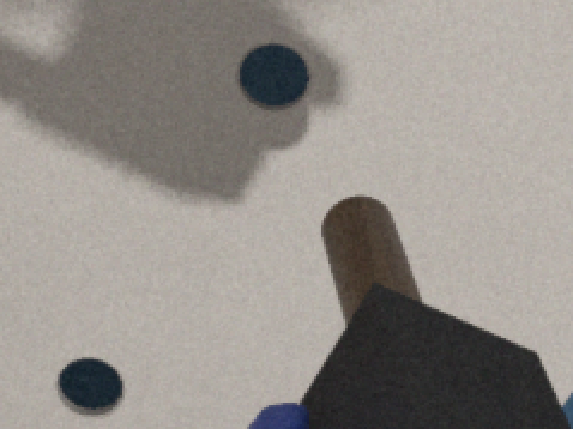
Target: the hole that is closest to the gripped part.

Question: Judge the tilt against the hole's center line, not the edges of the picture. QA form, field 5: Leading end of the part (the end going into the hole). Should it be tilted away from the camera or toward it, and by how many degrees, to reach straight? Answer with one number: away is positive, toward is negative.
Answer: 3.3°

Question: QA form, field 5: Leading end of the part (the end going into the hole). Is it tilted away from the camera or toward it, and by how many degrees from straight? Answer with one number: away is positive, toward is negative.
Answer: -3.3°

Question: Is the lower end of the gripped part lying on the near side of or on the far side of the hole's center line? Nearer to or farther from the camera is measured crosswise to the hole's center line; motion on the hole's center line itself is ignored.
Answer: Far side

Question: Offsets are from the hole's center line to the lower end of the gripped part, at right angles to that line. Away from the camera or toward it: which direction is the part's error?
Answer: Away from the camera.

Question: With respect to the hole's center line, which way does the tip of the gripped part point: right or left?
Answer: Left

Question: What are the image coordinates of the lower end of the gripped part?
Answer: (357, 228)

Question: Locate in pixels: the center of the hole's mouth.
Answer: (273, 78)

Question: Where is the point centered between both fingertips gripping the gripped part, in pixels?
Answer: (447, 427)

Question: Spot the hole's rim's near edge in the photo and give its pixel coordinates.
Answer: (275, 45)

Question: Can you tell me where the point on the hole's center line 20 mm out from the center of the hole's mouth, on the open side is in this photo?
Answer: (264, 141)

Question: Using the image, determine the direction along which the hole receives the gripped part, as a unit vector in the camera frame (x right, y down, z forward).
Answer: [-0.06, -0.38, 0.92]

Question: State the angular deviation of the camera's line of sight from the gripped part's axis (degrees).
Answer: 27.9°

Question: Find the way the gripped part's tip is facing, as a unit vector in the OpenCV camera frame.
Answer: [-0.20, -0.44, 0.87]

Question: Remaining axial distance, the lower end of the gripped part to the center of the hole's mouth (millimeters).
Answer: 25 mm

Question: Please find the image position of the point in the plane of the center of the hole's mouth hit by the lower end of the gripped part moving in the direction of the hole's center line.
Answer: (358, 143)
